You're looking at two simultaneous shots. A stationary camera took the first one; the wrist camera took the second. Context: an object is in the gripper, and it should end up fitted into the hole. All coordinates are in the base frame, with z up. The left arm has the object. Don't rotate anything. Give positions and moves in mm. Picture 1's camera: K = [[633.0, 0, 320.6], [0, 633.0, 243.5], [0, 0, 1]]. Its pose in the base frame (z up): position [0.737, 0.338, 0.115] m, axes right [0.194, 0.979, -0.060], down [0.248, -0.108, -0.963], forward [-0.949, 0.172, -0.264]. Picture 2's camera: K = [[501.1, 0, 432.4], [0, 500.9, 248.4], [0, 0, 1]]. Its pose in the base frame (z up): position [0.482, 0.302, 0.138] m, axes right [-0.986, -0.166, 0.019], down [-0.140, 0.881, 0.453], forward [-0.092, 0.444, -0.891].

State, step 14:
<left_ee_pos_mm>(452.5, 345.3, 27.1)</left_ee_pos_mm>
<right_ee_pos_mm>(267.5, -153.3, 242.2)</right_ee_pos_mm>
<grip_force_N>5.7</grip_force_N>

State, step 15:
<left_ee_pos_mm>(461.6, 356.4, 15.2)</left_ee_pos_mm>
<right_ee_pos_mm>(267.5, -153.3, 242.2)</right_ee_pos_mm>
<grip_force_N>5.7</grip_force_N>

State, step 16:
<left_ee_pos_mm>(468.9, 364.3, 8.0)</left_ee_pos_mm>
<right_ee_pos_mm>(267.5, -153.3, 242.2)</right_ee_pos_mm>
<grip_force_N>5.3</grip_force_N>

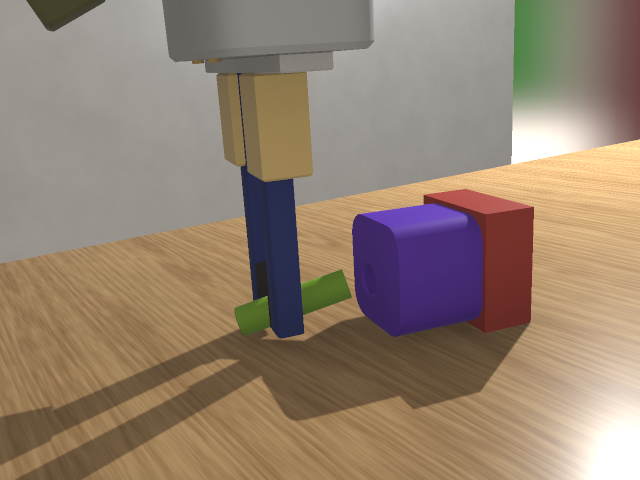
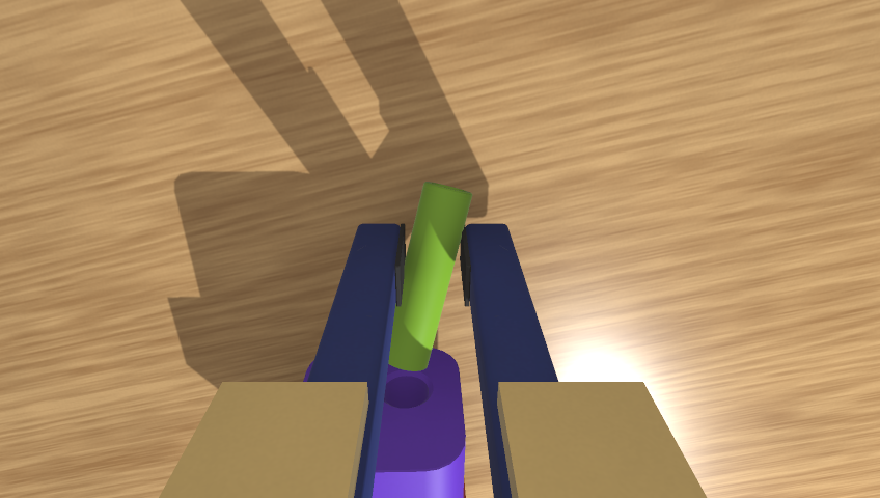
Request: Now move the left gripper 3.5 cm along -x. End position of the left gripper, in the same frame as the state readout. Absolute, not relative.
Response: (433.9, 364.3, 8.0)
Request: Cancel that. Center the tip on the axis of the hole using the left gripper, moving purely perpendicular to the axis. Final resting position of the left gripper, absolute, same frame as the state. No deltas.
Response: (468.9, 364.3, 8.0)
